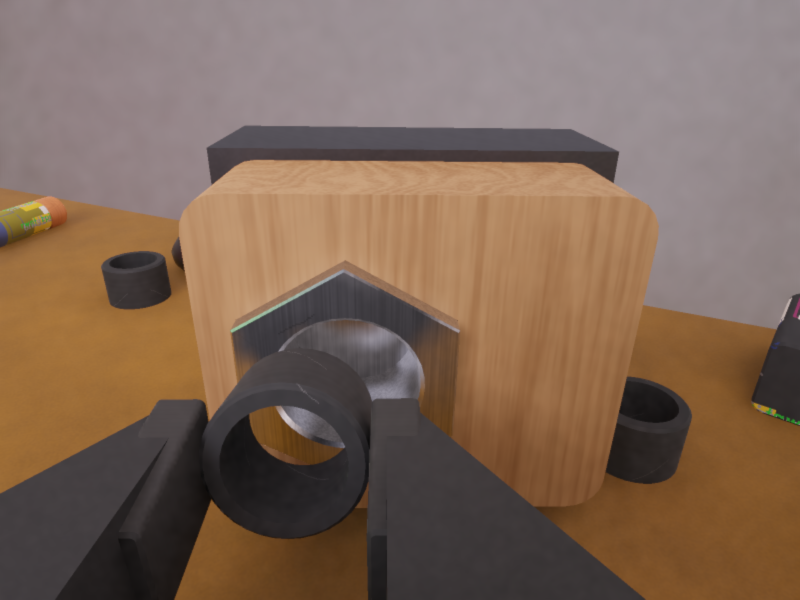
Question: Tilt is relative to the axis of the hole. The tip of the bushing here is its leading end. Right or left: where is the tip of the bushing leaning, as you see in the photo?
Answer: right

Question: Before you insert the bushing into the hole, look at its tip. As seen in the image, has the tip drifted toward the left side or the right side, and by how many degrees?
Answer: The right side, 3 degrees

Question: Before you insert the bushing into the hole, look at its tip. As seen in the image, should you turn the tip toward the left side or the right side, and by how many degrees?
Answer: The left side, 3 degrees

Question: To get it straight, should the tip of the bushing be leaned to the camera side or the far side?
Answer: Lean it 13° to the camera side.

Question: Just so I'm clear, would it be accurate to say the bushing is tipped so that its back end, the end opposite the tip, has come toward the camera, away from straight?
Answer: Yes

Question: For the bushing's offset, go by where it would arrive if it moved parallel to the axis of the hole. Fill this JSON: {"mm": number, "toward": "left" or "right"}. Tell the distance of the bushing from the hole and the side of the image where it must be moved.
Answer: {"mm": 7.4, "toward": "right"}
